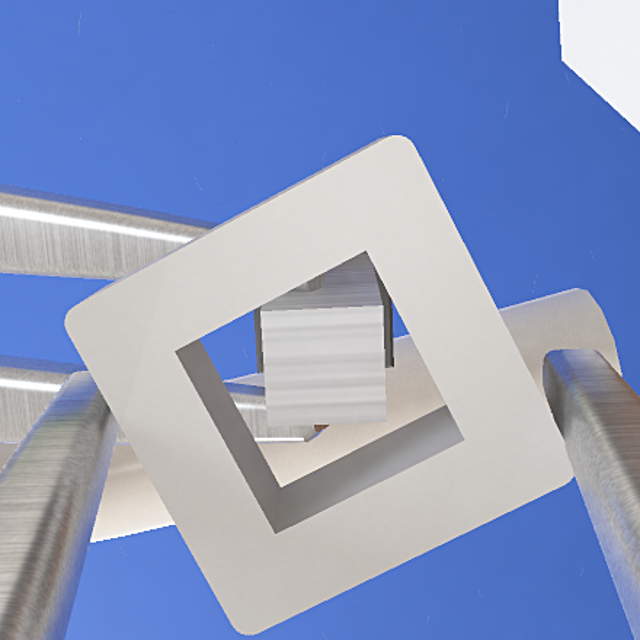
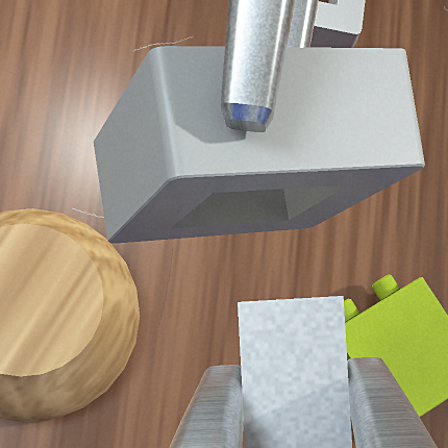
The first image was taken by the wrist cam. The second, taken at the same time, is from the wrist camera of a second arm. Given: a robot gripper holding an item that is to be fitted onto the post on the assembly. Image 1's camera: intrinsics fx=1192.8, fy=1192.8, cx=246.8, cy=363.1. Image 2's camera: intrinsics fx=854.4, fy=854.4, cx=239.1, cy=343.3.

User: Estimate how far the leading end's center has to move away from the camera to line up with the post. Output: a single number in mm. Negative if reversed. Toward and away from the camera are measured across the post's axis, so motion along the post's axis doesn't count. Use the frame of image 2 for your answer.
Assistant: 0.4

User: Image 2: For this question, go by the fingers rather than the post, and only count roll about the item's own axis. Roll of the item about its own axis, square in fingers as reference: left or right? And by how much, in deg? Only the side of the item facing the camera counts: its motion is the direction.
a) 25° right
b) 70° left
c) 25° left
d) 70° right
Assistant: a

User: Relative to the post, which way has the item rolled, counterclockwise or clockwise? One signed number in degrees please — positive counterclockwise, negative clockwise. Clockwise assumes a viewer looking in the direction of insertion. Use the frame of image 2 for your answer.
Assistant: 25

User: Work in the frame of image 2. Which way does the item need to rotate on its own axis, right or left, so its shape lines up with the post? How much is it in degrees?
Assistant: Left, 25°

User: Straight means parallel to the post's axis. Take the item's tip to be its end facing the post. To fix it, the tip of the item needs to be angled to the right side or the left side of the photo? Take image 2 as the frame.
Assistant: It needs to be angled to the left side.

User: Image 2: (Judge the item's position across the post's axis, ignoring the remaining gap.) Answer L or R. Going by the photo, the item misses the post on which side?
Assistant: L

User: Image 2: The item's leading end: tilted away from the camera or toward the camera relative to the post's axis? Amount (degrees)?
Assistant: 0°
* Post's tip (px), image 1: [324, 367]
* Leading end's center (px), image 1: [319, 364]
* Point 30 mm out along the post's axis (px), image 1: [326, 435]
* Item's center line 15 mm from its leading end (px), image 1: [319, 387]
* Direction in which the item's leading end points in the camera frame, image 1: [0.06, -0.18, 0.98]
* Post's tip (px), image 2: [290, 303]
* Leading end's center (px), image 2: [254, 207]
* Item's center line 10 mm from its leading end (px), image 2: [246, 153]
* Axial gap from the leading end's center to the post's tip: 17.4 mm
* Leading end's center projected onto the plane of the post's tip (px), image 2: [260, 305]
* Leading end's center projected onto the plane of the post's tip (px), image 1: [319, 331]

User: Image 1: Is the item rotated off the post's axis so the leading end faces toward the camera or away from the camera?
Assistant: Away

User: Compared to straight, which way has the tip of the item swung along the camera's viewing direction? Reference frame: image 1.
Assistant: Away from the camera
